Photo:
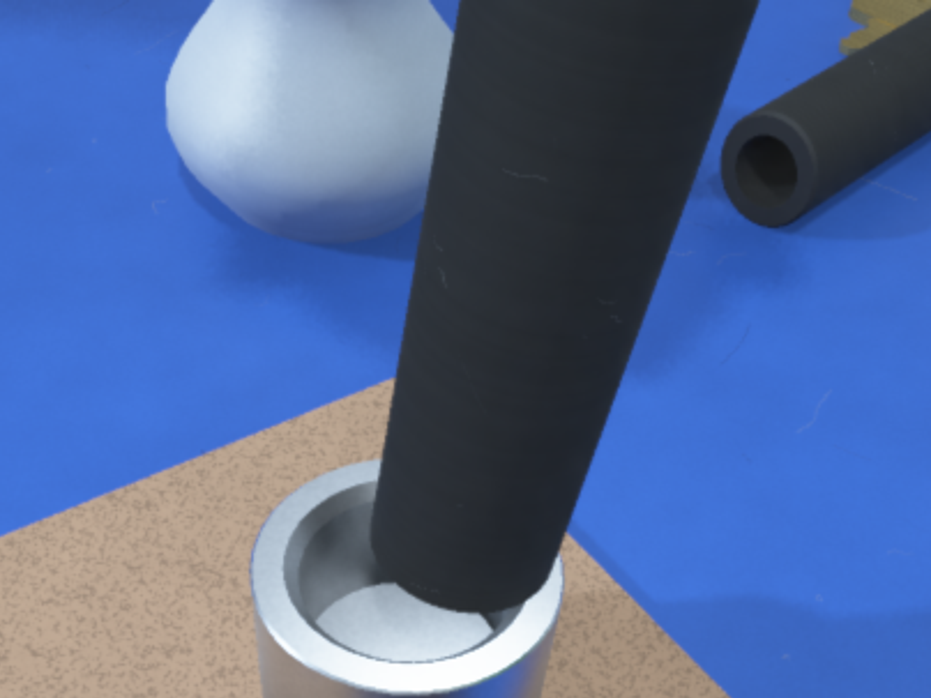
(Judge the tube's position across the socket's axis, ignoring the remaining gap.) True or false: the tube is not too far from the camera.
False
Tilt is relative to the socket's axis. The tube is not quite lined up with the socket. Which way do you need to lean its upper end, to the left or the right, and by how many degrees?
To the left, 6°
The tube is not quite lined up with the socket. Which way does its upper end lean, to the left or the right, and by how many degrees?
To the right, 6°
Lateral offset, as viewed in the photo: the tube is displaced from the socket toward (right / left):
Right
